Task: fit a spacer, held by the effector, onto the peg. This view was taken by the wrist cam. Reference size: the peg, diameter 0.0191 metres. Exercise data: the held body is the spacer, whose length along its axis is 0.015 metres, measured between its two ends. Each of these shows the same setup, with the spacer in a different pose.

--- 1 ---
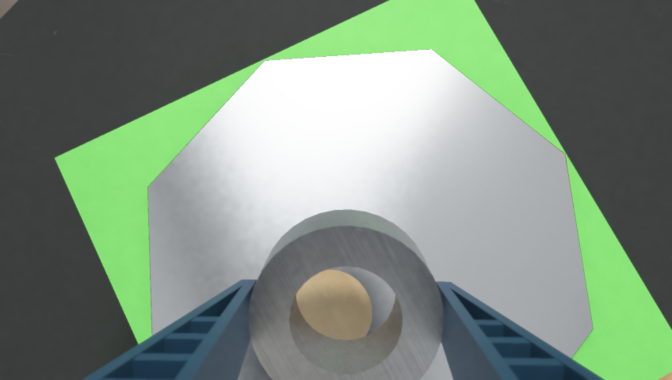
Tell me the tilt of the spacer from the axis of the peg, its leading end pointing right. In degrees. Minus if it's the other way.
2
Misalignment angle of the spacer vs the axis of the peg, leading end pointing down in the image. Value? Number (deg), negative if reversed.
-20
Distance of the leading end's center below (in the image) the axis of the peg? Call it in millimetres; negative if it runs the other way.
-4.1
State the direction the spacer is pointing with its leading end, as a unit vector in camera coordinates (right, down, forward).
[0.01, -0.16, 0.99]

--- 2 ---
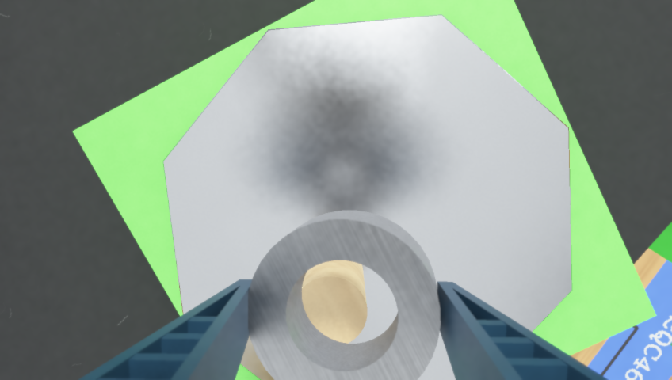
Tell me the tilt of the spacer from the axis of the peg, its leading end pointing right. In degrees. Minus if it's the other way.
7
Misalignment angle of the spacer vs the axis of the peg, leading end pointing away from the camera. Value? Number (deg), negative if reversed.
5
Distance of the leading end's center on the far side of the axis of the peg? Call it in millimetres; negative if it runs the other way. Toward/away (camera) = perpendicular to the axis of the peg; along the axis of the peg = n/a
-16.1
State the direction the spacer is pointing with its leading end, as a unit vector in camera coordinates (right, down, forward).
[0.13, -0.08, 0.99]

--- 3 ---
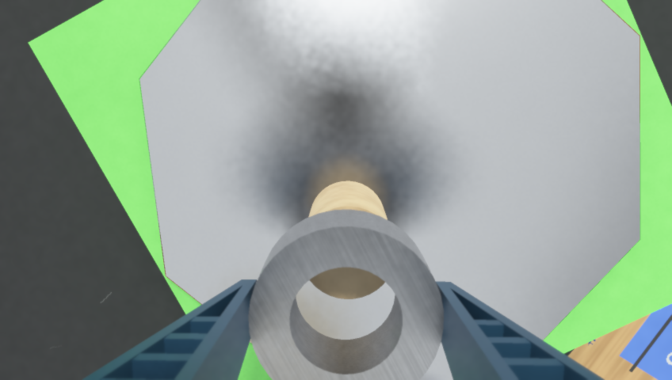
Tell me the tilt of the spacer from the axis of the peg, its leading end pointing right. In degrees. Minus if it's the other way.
0
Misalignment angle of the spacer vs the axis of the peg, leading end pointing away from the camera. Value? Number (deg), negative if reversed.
-1
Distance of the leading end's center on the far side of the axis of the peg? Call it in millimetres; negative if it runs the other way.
7.5
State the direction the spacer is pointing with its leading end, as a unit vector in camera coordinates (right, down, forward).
[0.01, -0.17, 0.99]

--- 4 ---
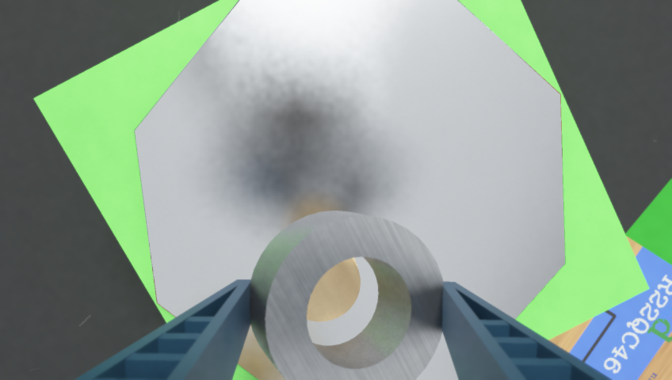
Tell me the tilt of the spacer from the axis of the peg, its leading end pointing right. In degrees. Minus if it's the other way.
-17
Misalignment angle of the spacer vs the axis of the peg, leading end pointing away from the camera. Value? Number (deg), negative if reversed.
4
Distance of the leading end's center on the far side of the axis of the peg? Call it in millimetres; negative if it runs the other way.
-4.4
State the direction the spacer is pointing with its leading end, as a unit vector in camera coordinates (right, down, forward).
[-0.34, -0.03, 0.94]
